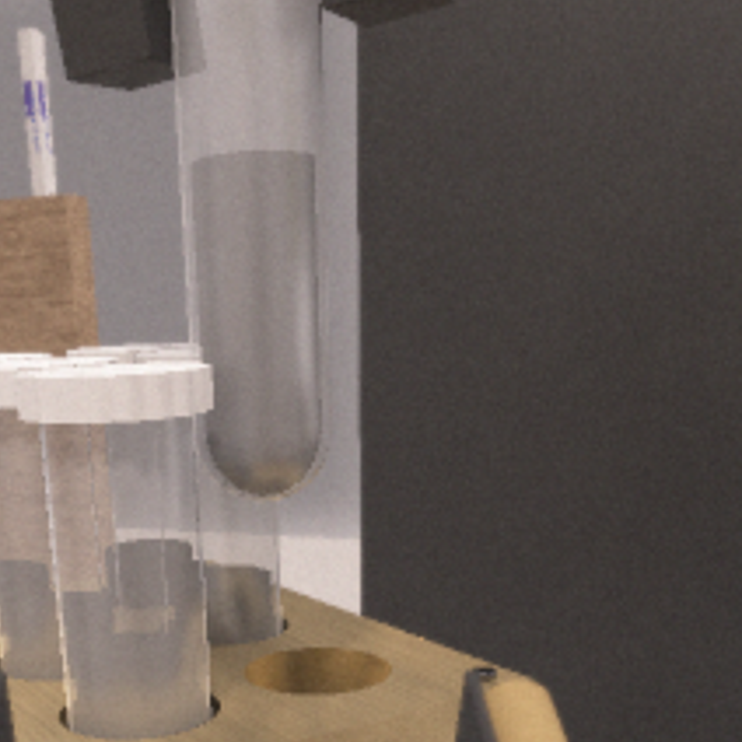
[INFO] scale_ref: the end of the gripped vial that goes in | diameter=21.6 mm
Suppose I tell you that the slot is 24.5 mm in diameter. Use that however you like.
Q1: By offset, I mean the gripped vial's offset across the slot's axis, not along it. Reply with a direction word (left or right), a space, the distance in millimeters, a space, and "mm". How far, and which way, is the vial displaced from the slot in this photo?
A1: left 7 mm

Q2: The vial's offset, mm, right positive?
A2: -7 mm

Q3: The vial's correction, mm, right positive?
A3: 7 mm

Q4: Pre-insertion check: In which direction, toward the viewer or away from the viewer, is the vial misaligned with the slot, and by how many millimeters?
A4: Away from the viewer, 3 mm

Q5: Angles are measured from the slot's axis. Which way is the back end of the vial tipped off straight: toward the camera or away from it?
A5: The back end is tipped away from the camera.
